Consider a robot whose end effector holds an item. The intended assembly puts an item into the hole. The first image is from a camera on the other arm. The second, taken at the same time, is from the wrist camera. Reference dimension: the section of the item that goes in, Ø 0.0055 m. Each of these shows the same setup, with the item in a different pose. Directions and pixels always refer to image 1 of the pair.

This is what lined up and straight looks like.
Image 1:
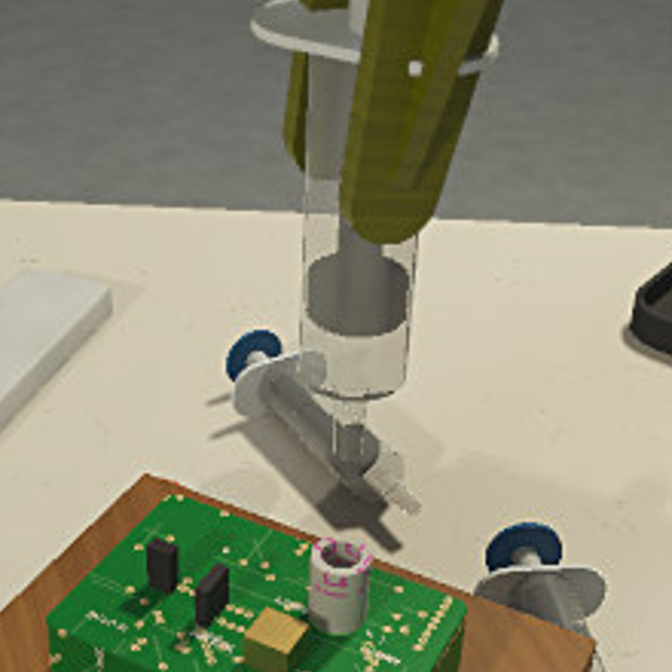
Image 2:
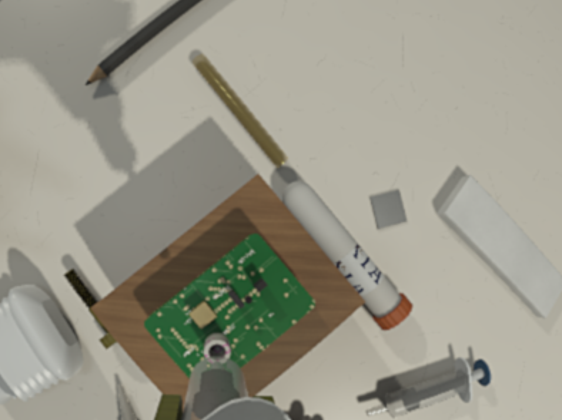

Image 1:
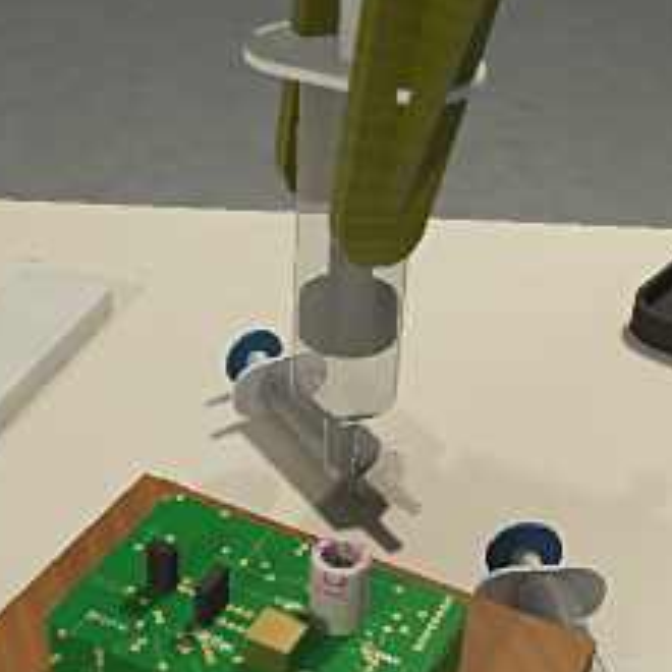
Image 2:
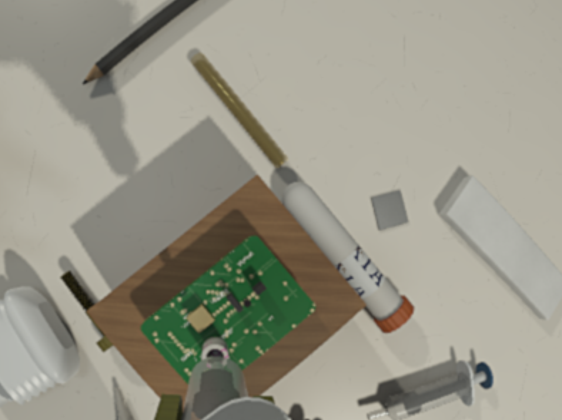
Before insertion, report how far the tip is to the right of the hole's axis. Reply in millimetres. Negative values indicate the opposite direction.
-1.2
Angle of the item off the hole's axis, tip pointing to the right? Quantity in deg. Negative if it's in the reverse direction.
0
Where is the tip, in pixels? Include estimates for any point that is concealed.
(338, 470)
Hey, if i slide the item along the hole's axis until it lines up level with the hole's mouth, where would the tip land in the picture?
(334, 553)

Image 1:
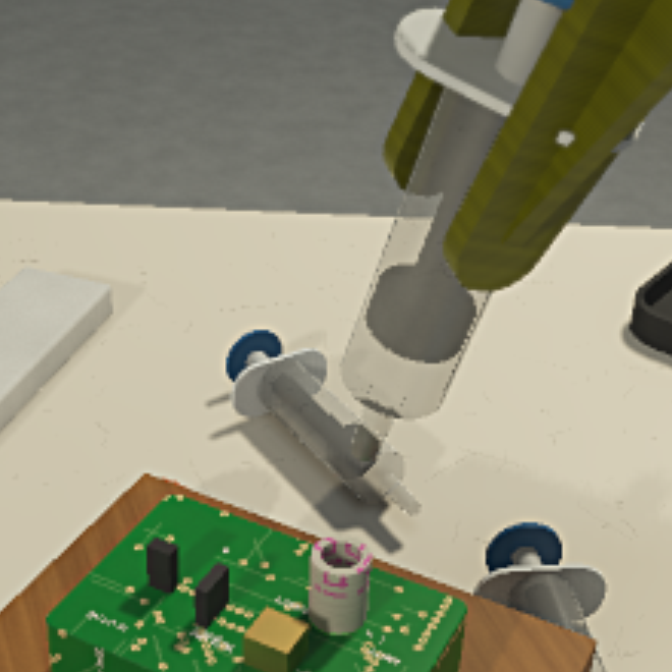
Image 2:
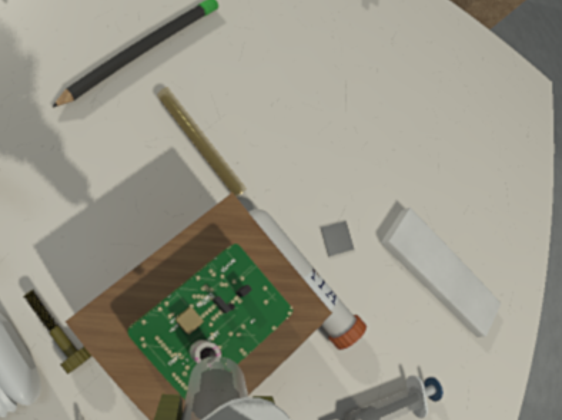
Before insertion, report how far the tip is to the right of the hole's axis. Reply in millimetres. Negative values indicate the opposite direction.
+2.4
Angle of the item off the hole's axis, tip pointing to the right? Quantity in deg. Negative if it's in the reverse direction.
-14
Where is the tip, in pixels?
(363, 450)
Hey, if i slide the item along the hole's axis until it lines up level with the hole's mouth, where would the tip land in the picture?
(355, 556)

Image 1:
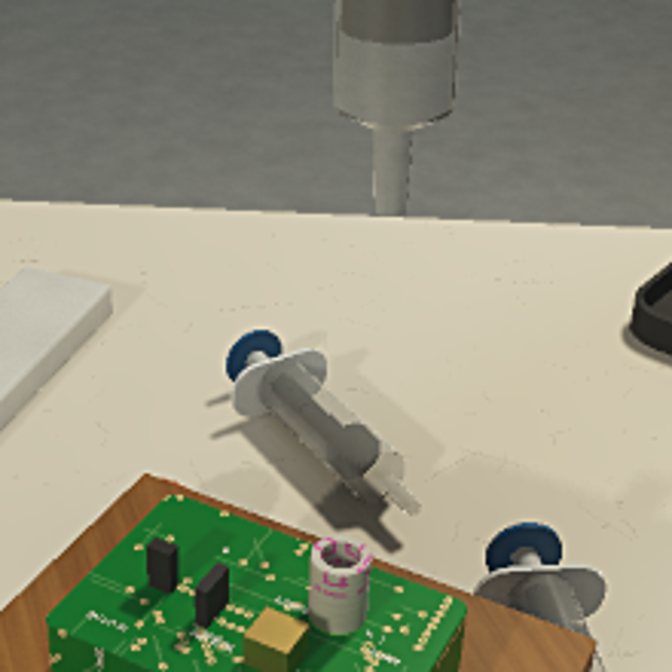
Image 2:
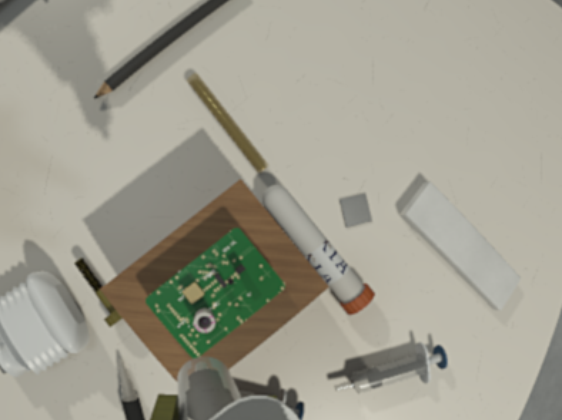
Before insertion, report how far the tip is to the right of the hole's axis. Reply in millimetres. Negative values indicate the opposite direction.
+3.9
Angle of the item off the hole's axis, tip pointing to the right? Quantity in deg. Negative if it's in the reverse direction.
+2
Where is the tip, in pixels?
(390, 211)
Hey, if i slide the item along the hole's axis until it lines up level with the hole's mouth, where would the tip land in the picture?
(365, 551)
